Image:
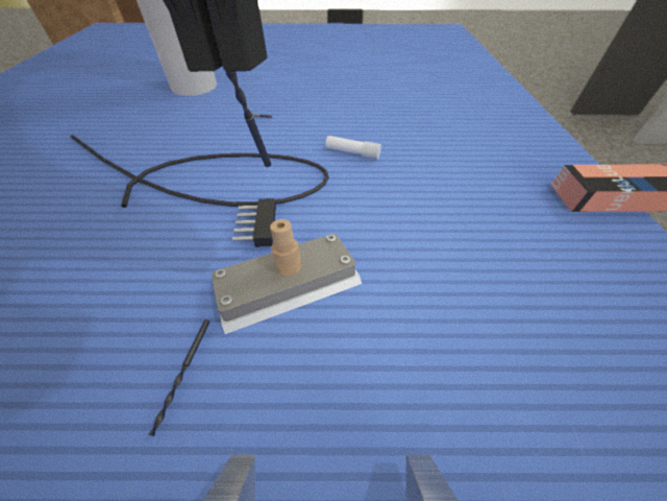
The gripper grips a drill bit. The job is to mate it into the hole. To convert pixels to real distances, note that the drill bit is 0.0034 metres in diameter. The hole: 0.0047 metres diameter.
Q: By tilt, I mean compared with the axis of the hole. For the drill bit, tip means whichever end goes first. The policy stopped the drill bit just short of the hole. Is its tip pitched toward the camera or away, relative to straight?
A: Its tip is pitched away from the camera.

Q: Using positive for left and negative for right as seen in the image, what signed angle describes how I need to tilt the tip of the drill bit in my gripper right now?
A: 8.0°

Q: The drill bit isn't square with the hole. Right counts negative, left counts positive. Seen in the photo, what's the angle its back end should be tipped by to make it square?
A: -8.0°

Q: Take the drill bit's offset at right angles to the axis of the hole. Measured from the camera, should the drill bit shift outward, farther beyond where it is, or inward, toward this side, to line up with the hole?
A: Inward
